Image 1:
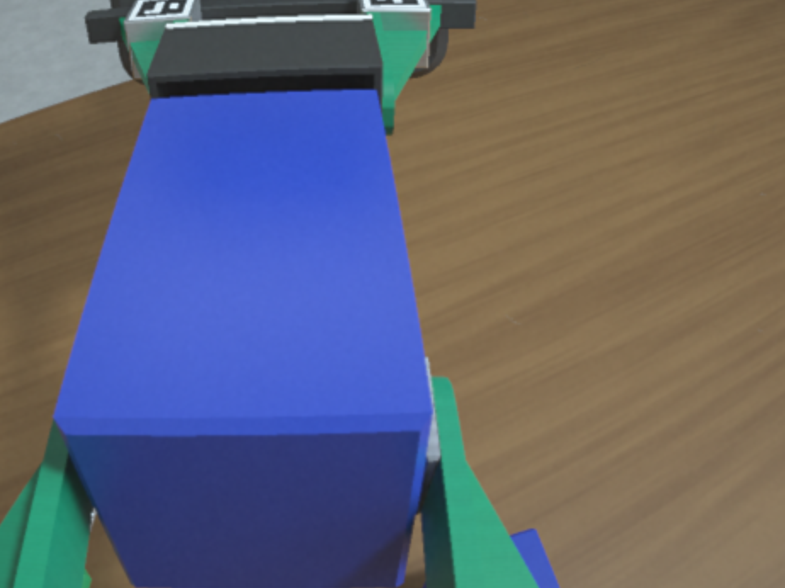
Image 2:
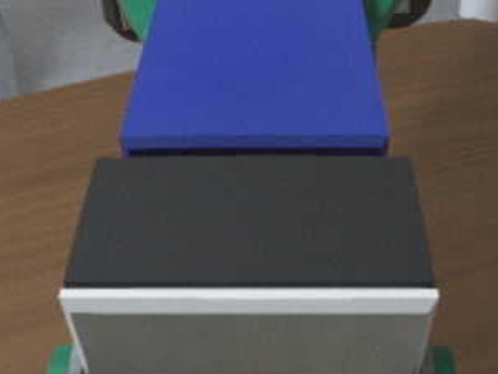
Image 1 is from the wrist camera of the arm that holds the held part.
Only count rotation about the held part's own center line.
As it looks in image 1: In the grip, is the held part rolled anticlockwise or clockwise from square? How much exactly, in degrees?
anticlockwise, 4°
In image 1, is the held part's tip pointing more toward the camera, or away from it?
away
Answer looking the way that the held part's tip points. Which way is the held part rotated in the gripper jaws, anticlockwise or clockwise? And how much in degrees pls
anticlockwise, 4°
